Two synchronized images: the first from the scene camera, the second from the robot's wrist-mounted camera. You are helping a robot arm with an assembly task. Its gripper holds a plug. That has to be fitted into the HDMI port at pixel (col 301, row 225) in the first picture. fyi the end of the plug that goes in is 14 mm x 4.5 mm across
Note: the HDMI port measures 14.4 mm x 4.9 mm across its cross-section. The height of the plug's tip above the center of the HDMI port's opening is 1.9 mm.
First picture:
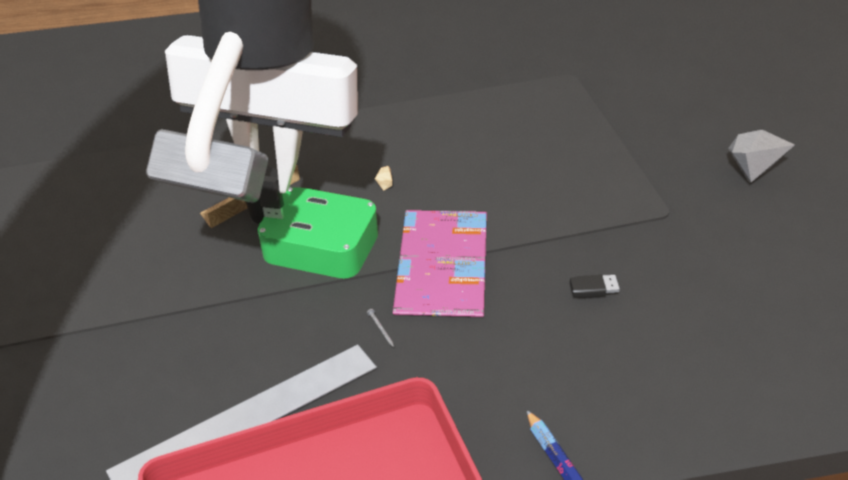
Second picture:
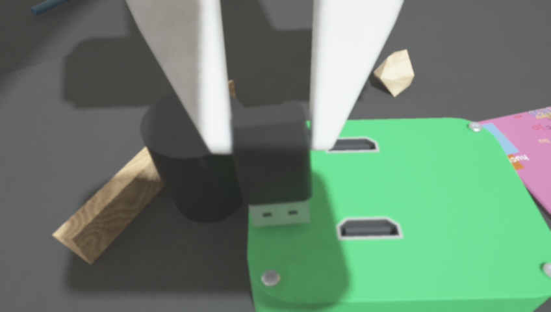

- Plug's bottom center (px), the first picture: (275, 216)
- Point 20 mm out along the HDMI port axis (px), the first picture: (298, 204)
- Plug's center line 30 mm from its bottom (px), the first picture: (267, 180)
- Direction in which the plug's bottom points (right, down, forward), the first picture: [0.08, 0.82, 0.56]
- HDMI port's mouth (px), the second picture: (368, 227)
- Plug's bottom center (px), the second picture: (281, 218)
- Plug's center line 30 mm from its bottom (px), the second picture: (267, 120)
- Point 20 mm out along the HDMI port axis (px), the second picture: (383, 176)
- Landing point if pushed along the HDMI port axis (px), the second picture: (281, 222)
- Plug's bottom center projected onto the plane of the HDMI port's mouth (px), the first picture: (275, 218)

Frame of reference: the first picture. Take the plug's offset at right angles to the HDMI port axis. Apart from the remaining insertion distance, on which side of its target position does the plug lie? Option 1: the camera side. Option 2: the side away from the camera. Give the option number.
2

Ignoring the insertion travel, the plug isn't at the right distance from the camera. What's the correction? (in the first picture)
Bring it closer to the camera.

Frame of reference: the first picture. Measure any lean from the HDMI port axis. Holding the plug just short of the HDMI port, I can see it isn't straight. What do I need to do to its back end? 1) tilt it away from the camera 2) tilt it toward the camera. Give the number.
2

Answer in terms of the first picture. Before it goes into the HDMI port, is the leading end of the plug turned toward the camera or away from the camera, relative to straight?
toward

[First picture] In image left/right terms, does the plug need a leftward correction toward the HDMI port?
No

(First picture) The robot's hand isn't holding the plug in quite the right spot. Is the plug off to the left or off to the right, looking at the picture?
It's off to the left.
